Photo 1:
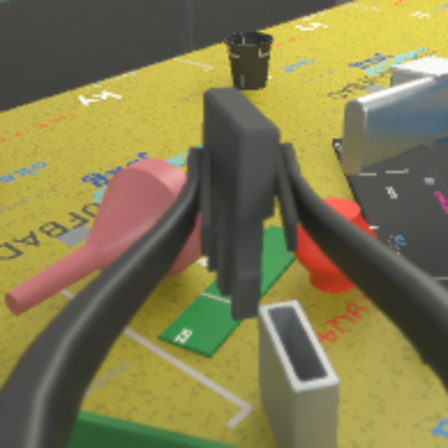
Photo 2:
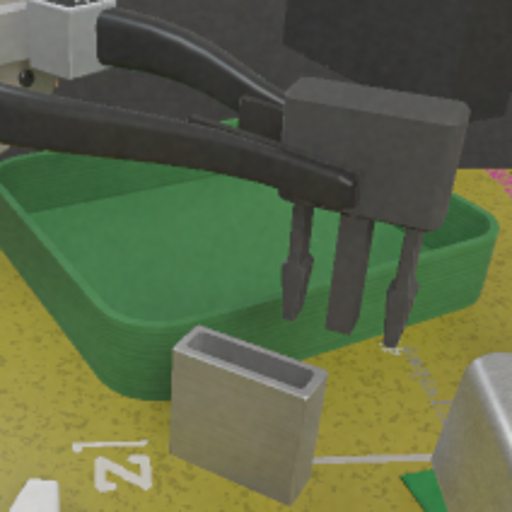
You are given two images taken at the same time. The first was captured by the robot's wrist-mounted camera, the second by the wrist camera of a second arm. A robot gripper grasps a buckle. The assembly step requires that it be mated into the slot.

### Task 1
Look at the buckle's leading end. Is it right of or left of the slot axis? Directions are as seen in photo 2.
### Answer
Right
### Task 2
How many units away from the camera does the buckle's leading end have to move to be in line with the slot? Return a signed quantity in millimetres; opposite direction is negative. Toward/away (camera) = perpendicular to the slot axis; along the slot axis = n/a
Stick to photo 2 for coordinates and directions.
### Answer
-6.8
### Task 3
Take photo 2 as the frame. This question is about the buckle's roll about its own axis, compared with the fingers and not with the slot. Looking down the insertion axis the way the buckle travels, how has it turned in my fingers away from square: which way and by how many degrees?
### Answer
Counterclockwise, 16 degrees
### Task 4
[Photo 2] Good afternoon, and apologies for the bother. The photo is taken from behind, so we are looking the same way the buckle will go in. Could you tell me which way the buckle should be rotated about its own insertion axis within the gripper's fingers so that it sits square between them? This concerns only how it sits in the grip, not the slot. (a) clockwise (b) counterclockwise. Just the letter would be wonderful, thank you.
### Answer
a
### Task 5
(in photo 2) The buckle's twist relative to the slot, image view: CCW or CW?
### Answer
CCW
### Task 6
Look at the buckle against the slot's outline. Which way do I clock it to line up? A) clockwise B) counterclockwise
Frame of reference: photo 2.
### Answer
A
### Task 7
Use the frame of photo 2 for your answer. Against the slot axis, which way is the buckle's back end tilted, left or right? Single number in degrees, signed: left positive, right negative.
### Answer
+1
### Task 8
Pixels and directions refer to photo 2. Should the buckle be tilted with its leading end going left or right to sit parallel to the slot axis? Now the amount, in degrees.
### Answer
Left, 1 degree
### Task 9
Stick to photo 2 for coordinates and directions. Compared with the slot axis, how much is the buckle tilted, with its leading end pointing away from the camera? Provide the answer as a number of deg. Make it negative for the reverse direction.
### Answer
+4
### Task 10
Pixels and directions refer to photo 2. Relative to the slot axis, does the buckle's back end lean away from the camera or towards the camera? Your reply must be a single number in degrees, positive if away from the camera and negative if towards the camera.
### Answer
-4
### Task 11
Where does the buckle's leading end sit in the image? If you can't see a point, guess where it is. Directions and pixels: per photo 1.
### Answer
(230, 290)
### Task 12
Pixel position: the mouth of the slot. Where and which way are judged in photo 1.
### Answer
(295, 340)
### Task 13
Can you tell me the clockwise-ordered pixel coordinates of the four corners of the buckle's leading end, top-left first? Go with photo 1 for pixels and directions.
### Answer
(205, 267), (228, 264), (258, 317), (233, 321)
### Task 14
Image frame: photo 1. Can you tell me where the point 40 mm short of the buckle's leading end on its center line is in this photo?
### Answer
(237, 145)
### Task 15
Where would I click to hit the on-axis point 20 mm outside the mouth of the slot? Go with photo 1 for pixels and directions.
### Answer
(296, 271)
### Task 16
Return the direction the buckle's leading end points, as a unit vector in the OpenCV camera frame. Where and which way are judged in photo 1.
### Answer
[-0.04, 0.91, 0.41]
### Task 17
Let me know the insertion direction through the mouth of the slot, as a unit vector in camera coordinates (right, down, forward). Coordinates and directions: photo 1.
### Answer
[0.03, 0.91, 0.42]
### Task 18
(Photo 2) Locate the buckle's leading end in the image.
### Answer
(341, 325)
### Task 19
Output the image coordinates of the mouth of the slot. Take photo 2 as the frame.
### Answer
(249, 358)
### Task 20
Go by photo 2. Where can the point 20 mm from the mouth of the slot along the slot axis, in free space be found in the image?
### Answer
(257, 276)
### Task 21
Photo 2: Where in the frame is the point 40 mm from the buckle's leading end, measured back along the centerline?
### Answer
(368, 146)
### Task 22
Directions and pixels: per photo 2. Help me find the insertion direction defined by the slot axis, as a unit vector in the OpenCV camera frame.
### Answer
[-0.02, 0.81, 0.58]
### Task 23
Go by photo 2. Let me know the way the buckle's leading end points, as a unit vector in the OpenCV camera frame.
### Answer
[0.02, 0.77, 0.63]
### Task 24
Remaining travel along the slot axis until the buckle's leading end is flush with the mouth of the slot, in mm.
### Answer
7.0 mm
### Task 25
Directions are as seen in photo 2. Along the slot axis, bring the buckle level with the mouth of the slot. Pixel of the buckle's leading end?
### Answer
(337, 352)
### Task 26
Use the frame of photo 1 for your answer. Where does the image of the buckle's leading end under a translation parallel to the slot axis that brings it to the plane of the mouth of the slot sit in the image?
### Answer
(231, 313)
